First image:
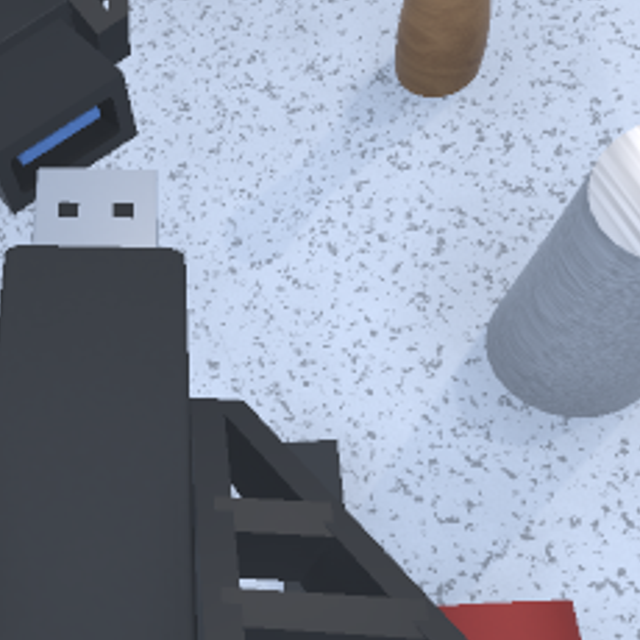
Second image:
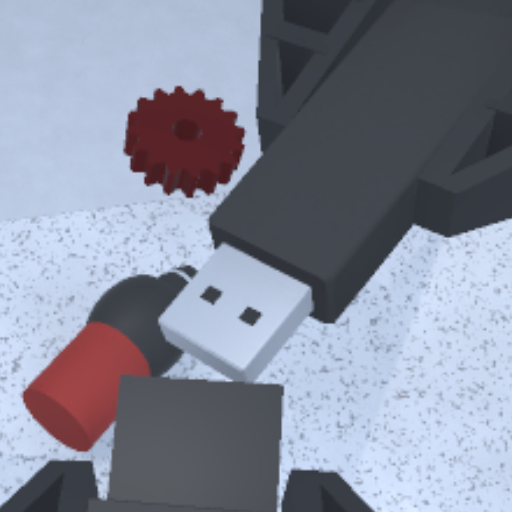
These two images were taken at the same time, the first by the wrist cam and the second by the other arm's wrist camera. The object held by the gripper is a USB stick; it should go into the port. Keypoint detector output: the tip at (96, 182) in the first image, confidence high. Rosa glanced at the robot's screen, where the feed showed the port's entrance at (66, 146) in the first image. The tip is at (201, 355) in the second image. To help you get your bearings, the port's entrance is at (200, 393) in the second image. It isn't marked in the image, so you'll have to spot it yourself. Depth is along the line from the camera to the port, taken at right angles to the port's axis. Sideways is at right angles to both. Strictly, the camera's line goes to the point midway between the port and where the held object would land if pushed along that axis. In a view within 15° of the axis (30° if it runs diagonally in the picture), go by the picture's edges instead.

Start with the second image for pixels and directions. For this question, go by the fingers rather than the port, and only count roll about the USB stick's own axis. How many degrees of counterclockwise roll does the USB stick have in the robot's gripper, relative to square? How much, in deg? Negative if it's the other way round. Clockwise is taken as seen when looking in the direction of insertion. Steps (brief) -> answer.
Across its tip, its midline runs from (160, 330) to (245, 381)
Square in the fingers, that would run from (160, 330) to (245, 381)
So it's rolled about 0°
So: 0
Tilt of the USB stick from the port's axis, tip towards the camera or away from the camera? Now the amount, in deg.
1° away
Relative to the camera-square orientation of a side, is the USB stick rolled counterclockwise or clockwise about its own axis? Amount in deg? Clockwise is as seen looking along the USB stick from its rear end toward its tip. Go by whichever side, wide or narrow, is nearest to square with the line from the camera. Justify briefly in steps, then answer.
Across its tip, its midline runs from (160, 330) to (245, 381)
Square to the camera, that would run from (159, 320) to (243, 389)
So it's rolled about 26° clockwise
So: 26° clockwise
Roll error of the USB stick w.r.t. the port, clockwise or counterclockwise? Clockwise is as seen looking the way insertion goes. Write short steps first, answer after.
Across its tip, its midline runs from (160, 330) to (245, 381)
Matched to the port, that would run from (158, 324) to (245, 386)
So it's rolled about 14° clockwise
So: clockwise
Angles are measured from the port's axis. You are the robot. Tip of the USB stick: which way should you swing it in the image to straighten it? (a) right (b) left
a
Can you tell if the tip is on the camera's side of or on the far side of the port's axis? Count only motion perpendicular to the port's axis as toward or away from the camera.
far side
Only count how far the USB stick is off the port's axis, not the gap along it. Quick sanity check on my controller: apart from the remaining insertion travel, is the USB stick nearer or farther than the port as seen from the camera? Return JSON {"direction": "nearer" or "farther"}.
{"direction": "farther"}
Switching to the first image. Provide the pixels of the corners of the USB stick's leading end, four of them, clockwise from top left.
(37, 166), (157, 167), (153, 198), (39, 196)
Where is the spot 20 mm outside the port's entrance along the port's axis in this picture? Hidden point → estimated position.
(176, 259)
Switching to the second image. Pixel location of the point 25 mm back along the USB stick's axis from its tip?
(337, 190)
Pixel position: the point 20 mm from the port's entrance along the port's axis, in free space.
(213, 223)
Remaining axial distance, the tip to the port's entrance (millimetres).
5.0 mm
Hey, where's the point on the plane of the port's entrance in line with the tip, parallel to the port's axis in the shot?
(198, 398)
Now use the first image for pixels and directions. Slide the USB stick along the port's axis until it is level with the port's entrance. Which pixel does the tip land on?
(72, 157)
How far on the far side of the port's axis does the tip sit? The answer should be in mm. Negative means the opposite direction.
1.8
